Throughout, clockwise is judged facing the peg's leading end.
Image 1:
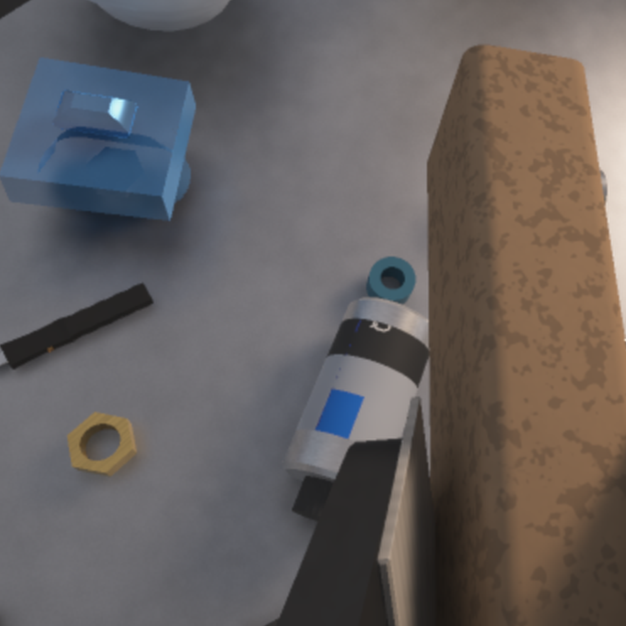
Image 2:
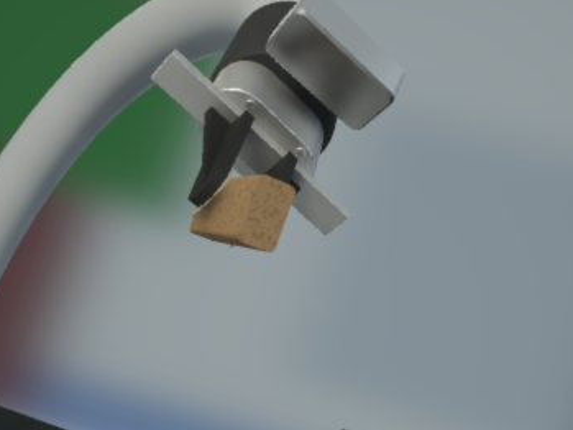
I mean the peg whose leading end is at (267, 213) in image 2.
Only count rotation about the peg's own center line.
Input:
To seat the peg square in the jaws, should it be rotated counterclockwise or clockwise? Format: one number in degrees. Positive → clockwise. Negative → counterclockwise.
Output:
18.5
